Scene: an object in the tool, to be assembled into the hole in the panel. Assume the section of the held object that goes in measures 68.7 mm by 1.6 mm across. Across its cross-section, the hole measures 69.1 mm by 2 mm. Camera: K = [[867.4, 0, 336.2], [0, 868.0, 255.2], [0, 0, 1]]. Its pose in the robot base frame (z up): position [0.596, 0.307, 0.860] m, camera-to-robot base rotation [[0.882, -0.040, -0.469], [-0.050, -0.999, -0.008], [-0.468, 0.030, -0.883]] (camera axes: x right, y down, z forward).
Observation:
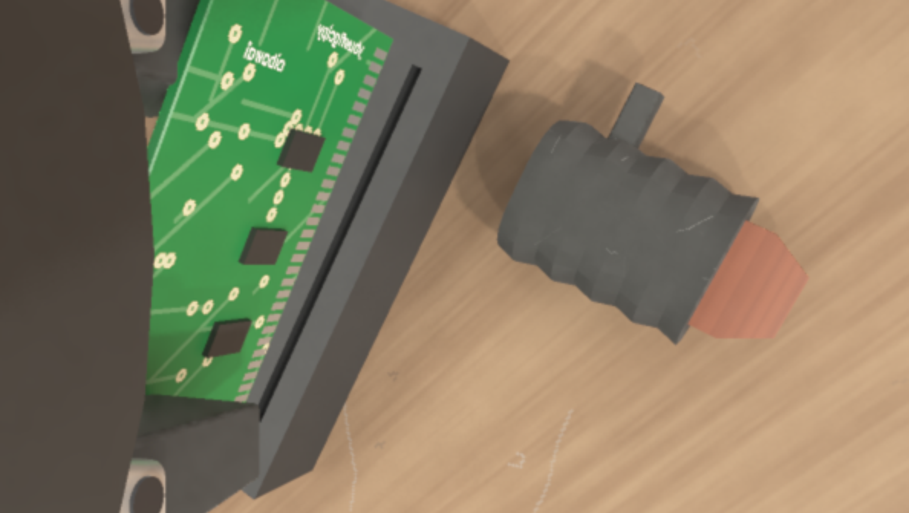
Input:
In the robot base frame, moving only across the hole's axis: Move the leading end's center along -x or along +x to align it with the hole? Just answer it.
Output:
-x

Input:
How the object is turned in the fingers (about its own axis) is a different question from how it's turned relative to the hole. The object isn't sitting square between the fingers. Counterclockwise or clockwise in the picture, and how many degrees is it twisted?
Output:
Clockwise, 25°

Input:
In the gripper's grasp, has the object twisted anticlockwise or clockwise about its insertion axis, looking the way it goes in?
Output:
Clockwise

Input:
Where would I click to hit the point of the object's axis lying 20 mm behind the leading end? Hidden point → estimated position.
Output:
[228, 253]

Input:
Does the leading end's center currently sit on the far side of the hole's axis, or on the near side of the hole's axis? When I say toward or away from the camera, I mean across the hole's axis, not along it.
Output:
near side

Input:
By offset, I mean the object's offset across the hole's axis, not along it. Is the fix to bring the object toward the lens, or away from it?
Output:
Away from the lens, 4.6 mm.

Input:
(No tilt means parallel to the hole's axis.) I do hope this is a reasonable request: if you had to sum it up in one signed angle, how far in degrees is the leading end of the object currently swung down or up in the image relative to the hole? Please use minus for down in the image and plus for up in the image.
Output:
-2°

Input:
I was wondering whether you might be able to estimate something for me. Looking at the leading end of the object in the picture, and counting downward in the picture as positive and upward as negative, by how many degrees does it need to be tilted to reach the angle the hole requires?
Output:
-2°

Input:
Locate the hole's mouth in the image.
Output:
[332, 252]

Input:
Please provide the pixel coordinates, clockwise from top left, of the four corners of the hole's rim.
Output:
[409, 69], [420, 74], [262, 418], [254, 412]

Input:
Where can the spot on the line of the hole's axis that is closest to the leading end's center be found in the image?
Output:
[276, 256]

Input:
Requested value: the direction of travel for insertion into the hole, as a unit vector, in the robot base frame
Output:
[0.00, 0.00, -1.00]

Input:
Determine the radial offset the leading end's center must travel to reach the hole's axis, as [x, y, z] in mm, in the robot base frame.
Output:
[-4.6, -0.2, 0.0]

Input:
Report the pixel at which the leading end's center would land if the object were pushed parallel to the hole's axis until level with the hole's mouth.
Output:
[356, 250]

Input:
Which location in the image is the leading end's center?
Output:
[301, 253]

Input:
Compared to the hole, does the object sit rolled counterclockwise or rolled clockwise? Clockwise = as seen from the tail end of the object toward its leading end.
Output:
counterclockwise

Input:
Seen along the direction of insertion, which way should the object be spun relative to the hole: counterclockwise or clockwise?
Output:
It should be spun clockwise.

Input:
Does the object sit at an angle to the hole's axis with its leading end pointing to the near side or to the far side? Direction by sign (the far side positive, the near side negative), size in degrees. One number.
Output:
1

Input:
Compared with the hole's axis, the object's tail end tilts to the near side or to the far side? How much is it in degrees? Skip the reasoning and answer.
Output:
near side, 1 degree

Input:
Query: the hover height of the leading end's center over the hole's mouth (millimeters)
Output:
18.4 mm
